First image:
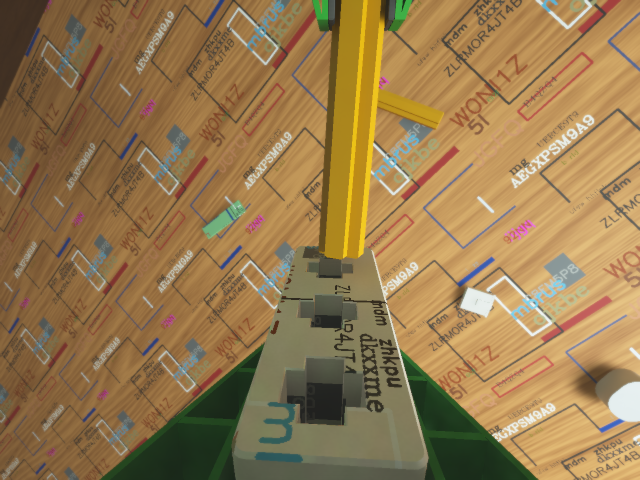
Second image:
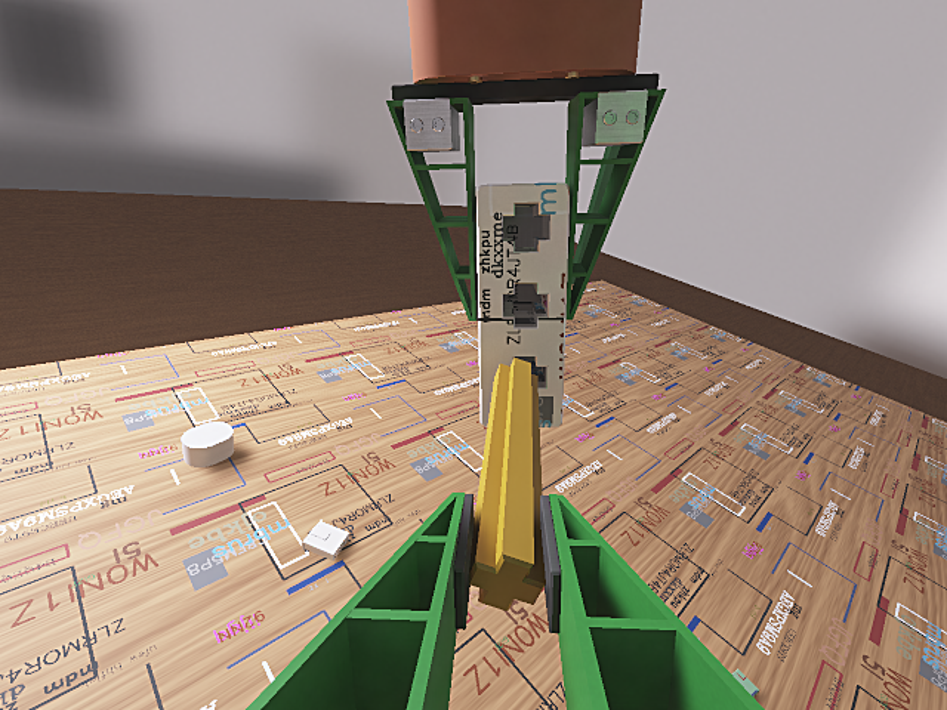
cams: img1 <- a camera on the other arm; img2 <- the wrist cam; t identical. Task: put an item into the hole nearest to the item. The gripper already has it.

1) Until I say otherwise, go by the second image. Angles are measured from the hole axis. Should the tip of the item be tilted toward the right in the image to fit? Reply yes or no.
no

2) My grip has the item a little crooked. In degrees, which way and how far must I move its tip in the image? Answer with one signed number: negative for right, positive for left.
3°

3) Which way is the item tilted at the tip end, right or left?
Right

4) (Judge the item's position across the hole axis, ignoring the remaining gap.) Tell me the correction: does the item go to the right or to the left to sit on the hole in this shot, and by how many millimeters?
To the right, 3.7 millimeters

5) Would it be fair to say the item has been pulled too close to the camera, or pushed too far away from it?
pulled

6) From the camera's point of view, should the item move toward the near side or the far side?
Toward the far side.

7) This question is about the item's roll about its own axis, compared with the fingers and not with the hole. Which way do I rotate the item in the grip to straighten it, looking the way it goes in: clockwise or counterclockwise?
counterclockwise

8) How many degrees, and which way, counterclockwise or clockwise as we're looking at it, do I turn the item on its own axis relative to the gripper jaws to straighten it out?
20 degrees counterclockwise

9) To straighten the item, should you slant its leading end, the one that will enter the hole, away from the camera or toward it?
away

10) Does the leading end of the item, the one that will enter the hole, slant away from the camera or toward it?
toward

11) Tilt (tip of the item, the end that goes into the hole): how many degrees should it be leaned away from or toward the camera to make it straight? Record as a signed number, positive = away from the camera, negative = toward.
9°

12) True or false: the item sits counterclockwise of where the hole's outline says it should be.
False.

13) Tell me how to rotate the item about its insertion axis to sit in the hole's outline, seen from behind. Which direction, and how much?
Counterclockwise, 20 degrees
